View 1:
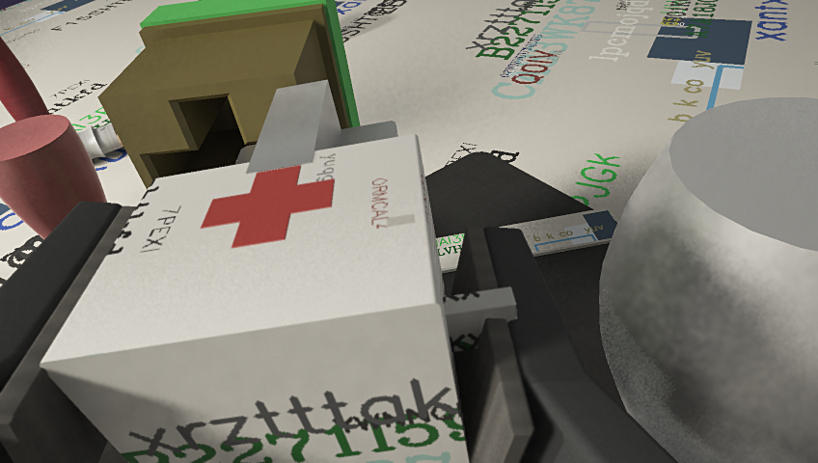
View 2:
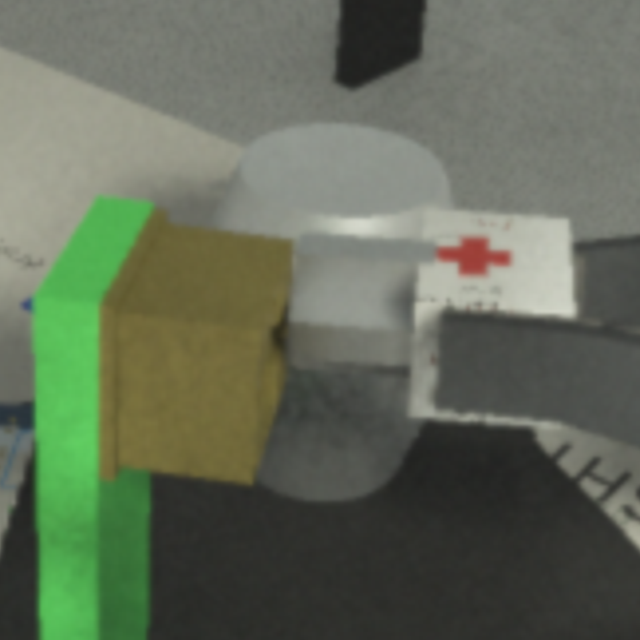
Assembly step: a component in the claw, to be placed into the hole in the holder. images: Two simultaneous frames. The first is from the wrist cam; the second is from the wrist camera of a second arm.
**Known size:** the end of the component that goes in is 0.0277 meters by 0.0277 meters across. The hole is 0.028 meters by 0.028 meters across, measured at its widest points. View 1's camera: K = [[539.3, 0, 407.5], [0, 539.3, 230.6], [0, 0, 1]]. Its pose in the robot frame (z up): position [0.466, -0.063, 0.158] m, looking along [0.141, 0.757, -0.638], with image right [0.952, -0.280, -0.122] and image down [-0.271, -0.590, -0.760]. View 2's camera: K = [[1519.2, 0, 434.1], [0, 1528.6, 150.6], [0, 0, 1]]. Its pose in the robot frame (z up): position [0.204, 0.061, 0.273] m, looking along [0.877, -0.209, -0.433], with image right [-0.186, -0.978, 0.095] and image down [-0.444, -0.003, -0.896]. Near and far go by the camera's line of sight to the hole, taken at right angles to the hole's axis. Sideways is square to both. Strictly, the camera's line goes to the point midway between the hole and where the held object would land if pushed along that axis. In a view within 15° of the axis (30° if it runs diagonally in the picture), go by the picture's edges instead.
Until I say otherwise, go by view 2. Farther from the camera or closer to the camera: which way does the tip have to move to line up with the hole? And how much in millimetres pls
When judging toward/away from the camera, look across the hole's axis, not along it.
Closer, 14.9 mm
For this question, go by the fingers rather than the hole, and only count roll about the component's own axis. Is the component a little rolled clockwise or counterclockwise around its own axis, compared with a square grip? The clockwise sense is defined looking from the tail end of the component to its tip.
Counterclockwise
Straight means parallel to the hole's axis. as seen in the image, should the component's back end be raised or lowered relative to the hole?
it should be lowered.
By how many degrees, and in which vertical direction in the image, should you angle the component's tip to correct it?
3° up
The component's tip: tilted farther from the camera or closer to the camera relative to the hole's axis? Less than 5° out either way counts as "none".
none
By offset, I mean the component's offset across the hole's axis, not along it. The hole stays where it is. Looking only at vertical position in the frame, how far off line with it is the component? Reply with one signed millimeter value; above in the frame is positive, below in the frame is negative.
+11.9 mm
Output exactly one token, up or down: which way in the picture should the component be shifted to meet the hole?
down
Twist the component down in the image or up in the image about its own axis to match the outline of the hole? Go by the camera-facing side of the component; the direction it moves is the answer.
Up
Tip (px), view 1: [324, 153]
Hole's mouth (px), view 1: [228, 170]
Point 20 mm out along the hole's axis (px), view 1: [197, 239]
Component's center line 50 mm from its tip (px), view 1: [289, 381]
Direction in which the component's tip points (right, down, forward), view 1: [-0.05, -0.61, 0.79]
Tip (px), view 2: [296, 300]
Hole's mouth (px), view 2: [274, 358]
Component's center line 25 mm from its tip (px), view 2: [417, 309]
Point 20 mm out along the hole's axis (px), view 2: [376, 372]
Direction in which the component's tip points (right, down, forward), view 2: [-1.00, -0.07, 0.02]
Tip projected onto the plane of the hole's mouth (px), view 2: [291, 299]
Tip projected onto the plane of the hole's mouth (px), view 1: [325, 150]
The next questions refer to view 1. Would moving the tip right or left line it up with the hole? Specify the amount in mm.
Left, 15.3 mm
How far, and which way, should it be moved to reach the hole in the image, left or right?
15.3 mm left
